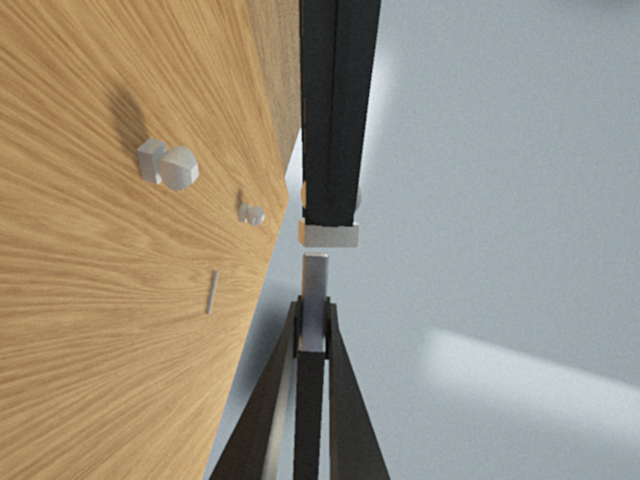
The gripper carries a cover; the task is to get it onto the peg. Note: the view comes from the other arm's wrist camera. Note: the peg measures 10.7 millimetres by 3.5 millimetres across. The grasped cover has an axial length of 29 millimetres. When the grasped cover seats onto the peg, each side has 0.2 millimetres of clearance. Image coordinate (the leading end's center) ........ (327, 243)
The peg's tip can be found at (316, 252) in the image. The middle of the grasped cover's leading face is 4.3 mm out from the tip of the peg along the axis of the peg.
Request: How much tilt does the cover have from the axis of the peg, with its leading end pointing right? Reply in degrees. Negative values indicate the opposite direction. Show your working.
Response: Leading end at (327, 243)
10 mm back along its center line: (328, 218)
If it were straight, that would be at (328, 218)
The difference has a component of 0.0 px left
At about 2.56 px/mm, that's 0.0 / 2.56 = 0.0 mm
Its tail end leans asin(0.0 / 10) = 0° that way
=> 0

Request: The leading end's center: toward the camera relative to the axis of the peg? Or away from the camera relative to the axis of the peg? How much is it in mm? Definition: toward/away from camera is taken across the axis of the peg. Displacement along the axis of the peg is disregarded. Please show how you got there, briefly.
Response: Leading end at (327, 243), peg at (316, 252)
Gap along the axis ≈ 4.3 mm
Pushed straight on, it lands at (326, 254)
Its miss has a component of 1.1 px toward the camera
Scale that way ≈ 0.56 px/mm
Offset = 1.1 / 0.56 = 2.0 mm
=> Toward, 2.0 mm

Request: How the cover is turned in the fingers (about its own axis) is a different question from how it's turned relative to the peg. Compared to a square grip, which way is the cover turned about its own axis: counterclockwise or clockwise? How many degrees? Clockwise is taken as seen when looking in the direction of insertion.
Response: Counterclockwise, 8°

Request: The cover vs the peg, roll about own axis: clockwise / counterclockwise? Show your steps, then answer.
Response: Across its leading end, its midline runs from (300, 243) to (353, 243)
Matched to the peg, that would run from (299, 242) to (354, 245)
So it's rolled about 15° counterclockwise
=> Counterclockwise

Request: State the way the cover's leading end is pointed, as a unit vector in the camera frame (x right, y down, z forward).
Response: [-0.05, 0.98, 0.18]

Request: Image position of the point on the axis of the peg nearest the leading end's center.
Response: (316, 242)
